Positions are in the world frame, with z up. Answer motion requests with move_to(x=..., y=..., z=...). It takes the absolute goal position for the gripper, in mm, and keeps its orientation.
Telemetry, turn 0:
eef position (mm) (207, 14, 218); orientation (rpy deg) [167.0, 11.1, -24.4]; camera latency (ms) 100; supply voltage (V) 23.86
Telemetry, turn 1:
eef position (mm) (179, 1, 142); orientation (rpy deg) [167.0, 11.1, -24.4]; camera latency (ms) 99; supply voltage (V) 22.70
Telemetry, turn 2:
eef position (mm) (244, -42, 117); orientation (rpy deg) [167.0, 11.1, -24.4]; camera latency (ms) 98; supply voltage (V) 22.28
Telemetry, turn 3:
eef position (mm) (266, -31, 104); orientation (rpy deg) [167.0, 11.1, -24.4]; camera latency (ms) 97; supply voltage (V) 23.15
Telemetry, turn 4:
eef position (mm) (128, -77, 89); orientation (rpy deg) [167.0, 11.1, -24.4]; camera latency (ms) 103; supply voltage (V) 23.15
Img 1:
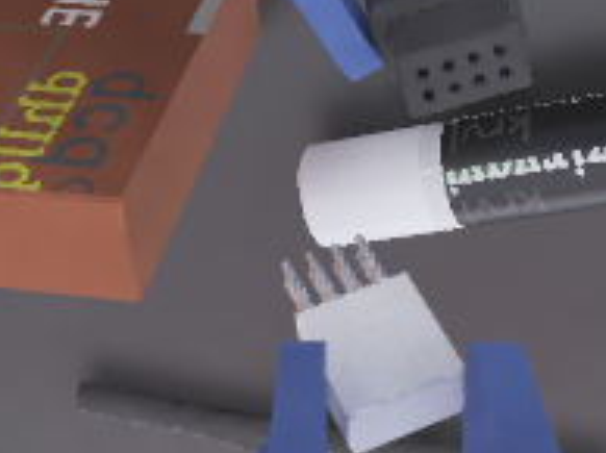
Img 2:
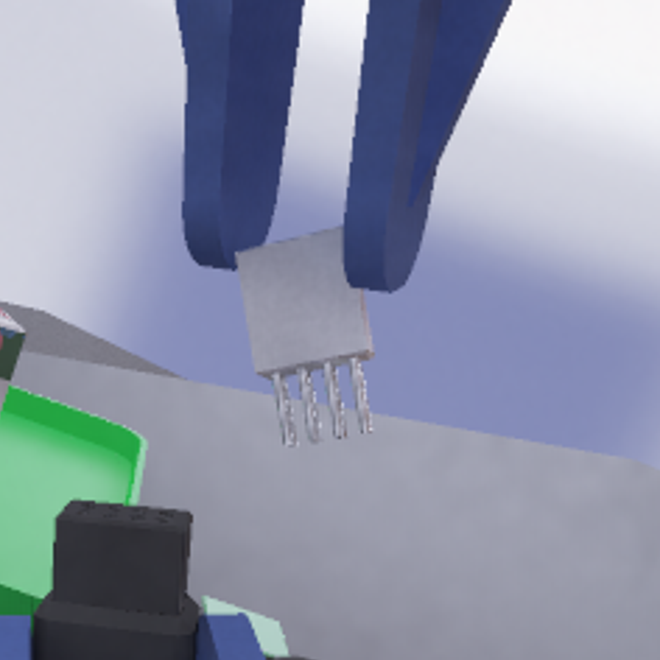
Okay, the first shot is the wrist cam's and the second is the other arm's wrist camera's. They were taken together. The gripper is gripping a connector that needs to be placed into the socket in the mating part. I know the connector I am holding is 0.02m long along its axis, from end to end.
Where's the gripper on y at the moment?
-77
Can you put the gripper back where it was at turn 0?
move_to(x=207, y=14, z=218)
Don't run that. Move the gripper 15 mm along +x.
move_to(x=143, y=-77, z=89)
